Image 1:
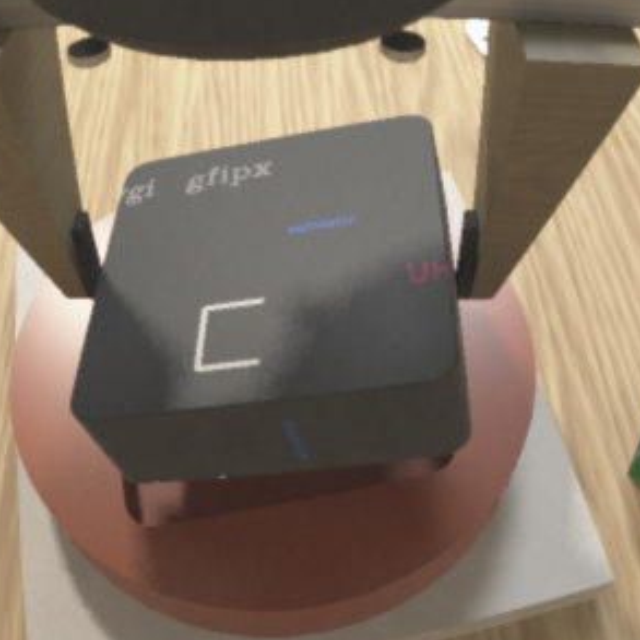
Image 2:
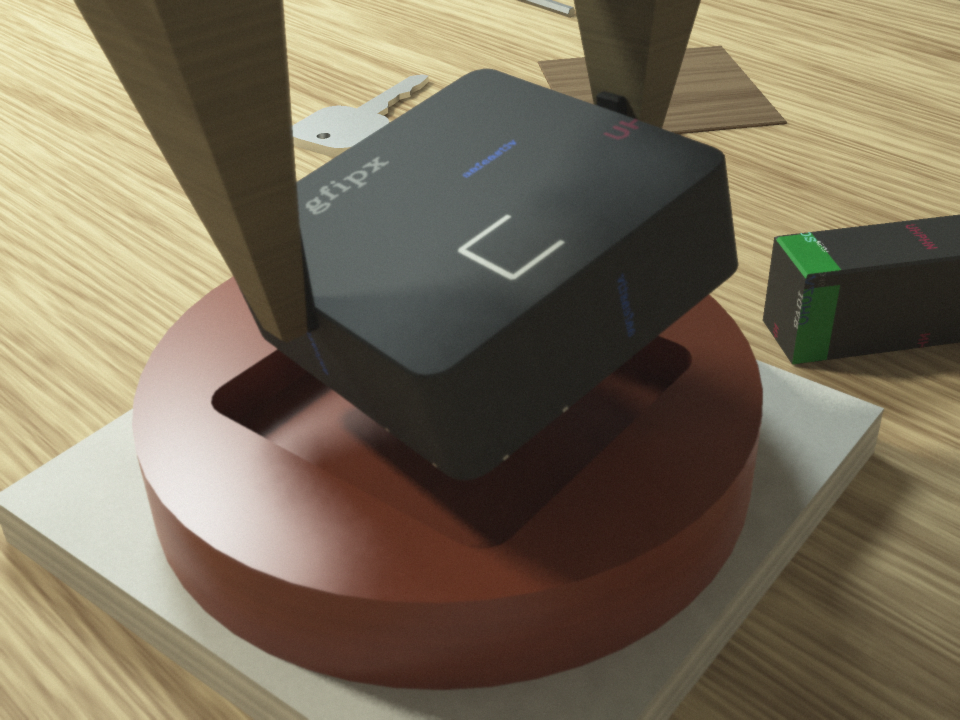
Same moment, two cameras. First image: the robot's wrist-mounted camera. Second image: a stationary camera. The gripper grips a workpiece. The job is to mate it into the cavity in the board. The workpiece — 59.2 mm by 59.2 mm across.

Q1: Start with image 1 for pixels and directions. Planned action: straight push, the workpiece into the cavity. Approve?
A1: Not yet. Swing the workpiece's rear end 12° right and 5° towards the camera, pivoting on its leading end. Twist it 13° counterclockwise, as seen from its rear end. Shift the workpiece 5.7 mm left and 3.1 mm away from the camera. Then push it straight in.
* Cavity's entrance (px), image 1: (266, 359)
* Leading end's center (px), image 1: (294, 327)
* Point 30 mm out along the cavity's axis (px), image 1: (255, 261)
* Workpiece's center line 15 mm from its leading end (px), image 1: (271, 272)
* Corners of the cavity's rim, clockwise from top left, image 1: (104, 267), (379, 220), (462, 466), (127, 531)
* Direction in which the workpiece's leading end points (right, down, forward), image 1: [0.22, 0.65, 0.73]
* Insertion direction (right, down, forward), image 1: [0.00, 0.62, 0.79]
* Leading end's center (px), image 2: (490, 298)
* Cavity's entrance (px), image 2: (455, 377)
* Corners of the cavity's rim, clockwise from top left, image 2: (197, 401), (431, 247), (703, 353), (488, 559)
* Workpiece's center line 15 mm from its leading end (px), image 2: (467, 225)
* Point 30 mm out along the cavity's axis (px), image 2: (448, 221)
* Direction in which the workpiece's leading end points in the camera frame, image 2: [0.24, 0.73, 0.64]
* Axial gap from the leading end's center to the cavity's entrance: 14.3 mm
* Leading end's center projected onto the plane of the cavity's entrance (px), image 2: (491, 369)
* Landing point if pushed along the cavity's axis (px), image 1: (297, 370)
